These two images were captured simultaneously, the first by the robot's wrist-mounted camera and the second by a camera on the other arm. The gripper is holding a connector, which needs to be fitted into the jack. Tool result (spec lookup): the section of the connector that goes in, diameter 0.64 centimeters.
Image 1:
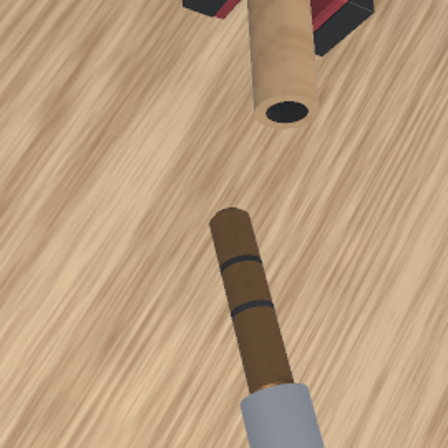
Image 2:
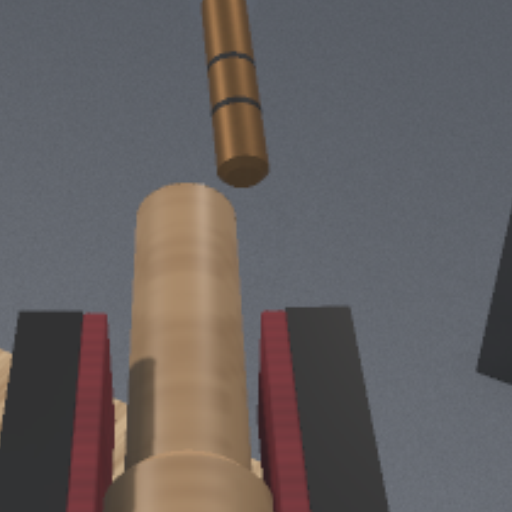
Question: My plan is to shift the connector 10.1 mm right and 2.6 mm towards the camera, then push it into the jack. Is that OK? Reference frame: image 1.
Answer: No. Tilt the connector's back end 10.1° left and 9.9° away from the camera, pivoting on its tip. Then make that move, and guide it straight in.
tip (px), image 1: (228, 215)
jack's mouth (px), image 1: (287, 112)
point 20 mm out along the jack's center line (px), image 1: (296, 231)
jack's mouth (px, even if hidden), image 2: (186, 221)
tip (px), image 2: (244, 177)
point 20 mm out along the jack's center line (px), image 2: (185, 104)
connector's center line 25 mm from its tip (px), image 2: (226, 26)
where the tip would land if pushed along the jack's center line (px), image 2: (251, 274)
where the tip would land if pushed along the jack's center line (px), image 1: (223, 123)
